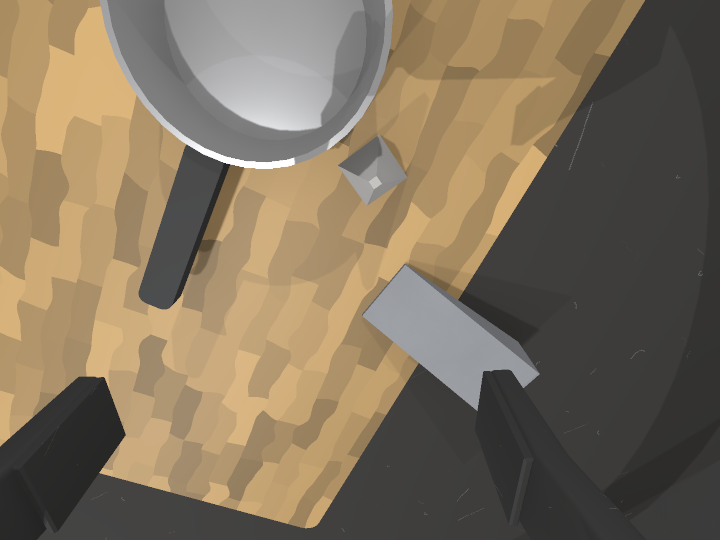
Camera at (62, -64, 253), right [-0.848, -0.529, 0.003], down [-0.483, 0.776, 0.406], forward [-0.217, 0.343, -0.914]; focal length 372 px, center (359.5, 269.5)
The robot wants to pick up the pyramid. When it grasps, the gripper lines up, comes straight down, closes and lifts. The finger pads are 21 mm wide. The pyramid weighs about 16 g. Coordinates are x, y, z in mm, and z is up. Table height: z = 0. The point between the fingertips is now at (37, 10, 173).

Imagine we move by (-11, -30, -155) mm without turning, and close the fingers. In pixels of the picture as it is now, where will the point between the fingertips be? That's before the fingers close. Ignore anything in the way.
(371, 201)

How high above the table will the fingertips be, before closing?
18 mm

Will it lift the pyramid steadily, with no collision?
No

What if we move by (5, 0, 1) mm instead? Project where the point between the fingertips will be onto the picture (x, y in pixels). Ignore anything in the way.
(281, 400)

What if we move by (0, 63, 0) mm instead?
(208, 525)
